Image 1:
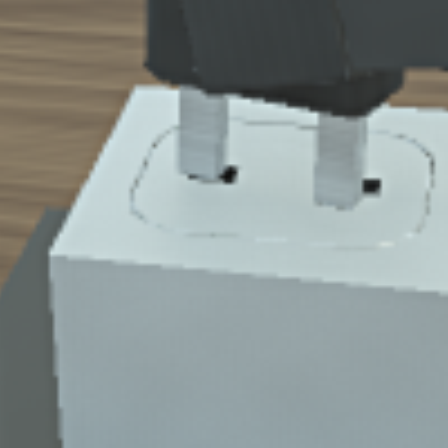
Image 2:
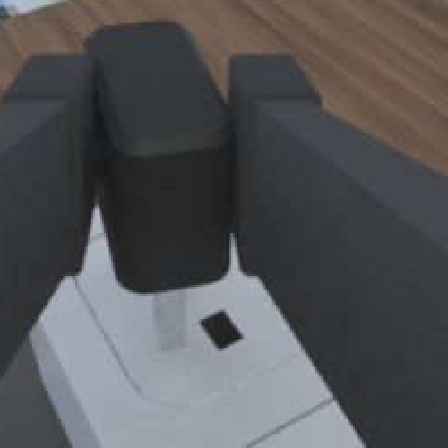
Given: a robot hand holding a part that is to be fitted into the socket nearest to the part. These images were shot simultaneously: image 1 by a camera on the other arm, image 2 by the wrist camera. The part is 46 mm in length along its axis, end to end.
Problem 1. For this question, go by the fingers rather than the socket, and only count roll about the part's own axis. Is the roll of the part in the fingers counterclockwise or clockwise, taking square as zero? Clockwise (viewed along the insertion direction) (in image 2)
counterclockwise
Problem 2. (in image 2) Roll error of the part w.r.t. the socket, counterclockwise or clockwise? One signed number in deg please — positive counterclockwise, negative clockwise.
-14
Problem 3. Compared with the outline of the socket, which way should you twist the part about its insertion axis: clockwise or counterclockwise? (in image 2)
Twist it counterclockwise.
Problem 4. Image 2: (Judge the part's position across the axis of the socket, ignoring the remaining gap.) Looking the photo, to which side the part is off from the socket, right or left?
Left
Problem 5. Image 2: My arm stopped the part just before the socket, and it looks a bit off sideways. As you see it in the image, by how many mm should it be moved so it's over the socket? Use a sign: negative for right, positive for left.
-6.4 mm
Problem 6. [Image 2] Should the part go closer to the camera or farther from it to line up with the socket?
Farther
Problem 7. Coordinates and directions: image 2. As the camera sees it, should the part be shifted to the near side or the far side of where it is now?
the far side
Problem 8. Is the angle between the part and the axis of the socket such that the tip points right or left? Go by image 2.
left
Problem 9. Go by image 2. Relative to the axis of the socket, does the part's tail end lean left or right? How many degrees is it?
right, 7°
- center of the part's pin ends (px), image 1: (268, 188)
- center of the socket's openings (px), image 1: (284, 179)
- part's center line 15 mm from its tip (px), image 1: (272, 93)
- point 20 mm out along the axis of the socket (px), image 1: (285, 61)
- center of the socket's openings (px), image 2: (191, 287)
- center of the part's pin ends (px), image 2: (155, 289)
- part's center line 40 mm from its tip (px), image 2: (154, 103)
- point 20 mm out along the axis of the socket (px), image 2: (178, 205)
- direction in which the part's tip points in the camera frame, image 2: [0.00, 0.88, 0.48]
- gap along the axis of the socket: 2.0 mm
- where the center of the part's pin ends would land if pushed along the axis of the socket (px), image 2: (156, 297)
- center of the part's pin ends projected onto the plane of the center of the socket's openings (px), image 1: (268, 199)
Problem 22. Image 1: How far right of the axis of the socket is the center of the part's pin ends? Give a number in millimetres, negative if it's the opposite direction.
-2.4
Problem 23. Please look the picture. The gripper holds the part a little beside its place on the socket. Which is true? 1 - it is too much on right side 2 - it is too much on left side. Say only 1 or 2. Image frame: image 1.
2
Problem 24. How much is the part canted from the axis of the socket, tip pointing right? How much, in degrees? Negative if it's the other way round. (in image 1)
-2
